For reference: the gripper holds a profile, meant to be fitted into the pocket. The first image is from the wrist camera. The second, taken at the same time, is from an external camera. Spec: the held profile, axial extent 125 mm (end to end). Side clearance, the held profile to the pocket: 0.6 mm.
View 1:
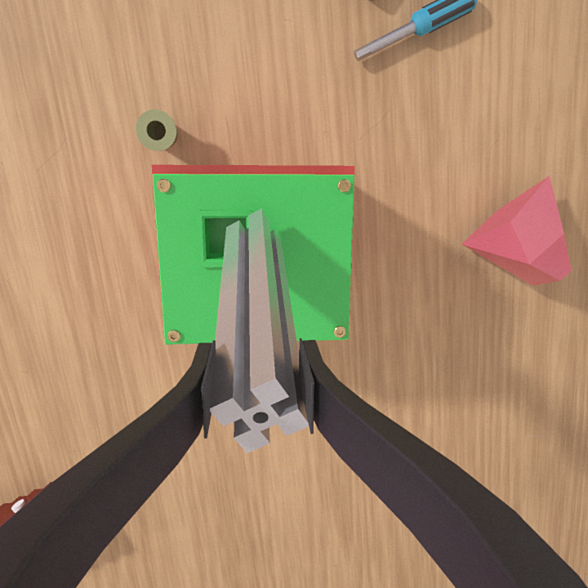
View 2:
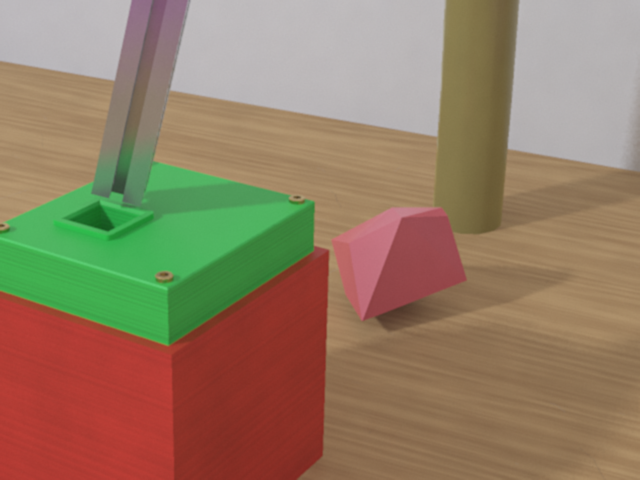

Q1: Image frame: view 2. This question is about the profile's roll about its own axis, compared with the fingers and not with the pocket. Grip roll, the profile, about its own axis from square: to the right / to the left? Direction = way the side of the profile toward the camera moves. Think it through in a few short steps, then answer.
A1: Across its tip, its midline runs from (95, 181) to (144, 194)
Square in the fingers, that would run from (101, 177) to (139, 199)
So it's rolled about 29° to the right
So: Right
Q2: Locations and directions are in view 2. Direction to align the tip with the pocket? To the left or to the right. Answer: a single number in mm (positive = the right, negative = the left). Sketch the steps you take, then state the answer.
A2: Tip at (120, 188), pocket at (103, 215)
Gap along the axis ≈ 6.2 mm
Pushed straight in, it lands at (120, 202)
Its miss has a component of 17.3 px to the right
Scale that way ≈ 2.52 px/mm
Offset = 17.3 / 2.52 = 6.9 mm
So: -6.9
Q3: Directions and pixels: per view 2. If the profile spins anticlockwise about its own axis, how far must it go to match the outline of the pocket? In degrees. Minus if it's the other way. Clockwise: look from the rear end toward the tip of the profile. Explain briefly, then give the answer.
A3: Across its tip, its midline runs from (95, 181) to (144, 194)
Matched to the pocket, that would run from (101, 177) to (139, 199)
So it's rolled about 29° anticlockwise
So: -29
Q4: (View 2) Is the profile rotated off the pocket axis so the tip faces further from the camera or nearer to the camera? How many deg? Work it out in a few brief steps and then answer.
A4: If it were straight, the profile would be seen about 69° from end-on
It's seen about 60° from end-on
Its rear end leans 69 - 60 = 9° nearer to the camera, so its tip points further from the camera
So: Further, 9°
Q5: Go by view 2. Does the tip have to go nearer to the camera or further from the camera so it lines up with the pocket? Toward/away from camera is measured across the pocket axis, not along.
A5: Nearer
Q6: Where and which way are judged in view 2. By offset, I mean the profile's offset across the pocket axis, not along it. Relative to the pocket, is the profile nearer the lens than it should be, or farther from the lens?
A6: Farther
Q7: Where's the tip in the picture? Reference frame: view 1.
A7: (254, 234)
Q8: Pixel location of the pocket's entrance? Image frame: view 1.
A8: (225, 239)
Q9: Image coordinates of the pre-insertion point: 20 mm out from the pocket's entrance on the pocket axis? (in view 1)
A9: (223, 244)
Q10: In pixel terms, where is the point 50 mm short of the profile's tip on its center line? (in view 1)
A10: (255, 282)
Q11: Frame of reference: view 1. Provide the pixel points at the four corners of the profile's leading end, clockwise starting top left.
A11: (226, 227), (261, 208), (281, 241), (246, 258)
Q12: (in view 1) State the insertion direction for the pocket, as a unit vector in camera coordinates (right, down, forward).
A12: [-0.08, -0.25, 0.96]
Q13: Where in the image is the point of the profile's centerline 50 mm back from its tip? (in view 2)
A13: (144, 79)
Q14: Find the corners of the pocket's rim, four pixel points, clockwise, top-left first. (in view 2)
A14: (65, 218), (100, 201), (141, 212), (107, 230)
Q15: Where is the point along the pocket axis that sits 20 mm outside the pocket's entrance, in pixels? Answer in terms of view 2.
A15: (101, 168)
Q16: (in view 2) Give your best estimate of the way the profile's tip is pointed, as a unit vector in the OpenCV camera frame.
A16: [-0.26, 0.82, 0.50]
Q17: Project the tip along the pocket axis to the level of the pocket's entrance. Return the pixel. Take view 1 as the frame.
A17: (254, 232)
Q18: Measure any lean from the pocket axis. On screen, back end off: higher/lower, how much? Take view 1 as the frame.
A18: Lower, 16°
